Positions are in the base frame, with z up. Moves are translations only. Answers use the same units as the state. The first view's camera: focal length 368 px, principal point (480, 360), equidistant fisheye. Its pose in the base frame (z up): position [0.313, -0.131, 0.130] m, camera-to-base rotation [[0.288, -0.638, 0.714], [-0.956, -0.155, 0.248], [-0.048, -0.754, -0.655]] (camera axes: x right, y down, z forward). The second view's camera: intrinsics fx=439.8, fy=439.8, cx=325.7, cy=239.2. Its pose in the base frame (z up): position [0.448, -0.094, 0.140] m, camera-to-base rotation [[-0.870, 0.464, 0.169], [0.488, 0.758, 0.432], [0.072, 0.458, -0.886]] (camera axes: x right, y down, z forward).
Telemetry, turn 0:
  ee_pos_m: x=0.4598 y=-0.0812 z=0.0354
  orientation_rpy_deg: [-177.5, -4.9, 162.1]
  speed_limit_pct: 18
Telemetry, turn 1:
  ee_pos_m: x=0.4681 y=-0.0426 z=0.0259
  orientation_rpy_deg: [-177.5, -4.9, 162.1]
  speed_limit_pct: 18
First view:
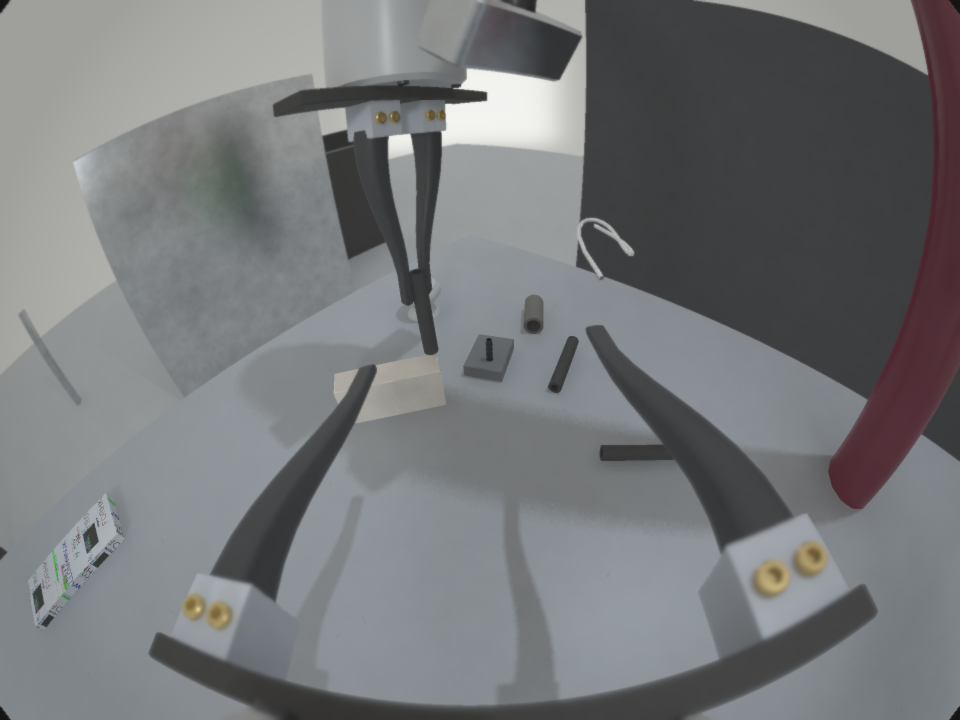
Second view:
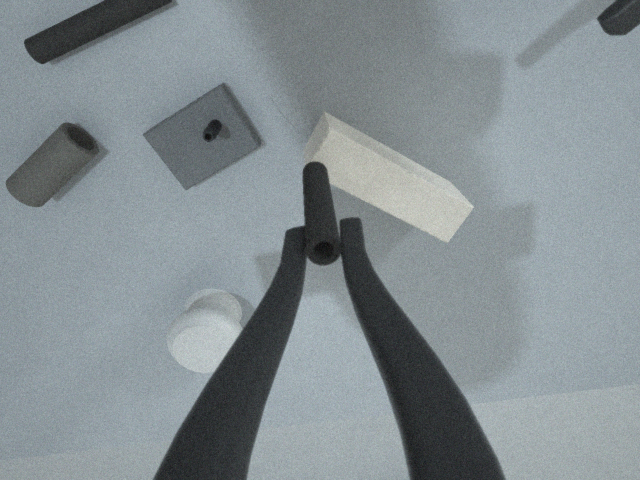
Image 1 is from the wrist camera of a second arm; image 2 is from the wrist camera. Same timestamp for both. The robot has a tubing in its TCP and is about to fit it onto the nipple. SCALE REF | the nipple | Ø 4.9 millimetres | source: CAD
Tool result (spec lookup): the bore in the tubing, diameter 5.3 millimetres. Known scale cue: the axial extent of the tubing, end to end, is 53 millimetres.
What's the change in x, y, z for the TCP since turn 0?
x=0.0083 y=0.0386 z=-0.0095
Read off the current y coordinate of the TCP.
-0.0426
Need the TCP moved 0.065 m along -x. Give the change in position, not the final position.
x=-0.0650 y=0.0000 z=0.0000
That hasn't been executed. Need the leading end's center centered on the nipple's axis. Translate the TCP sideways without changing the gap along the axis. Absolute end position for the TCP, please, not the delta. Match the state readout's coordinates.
x=0.4945 y=-0.0713 z=0.0259
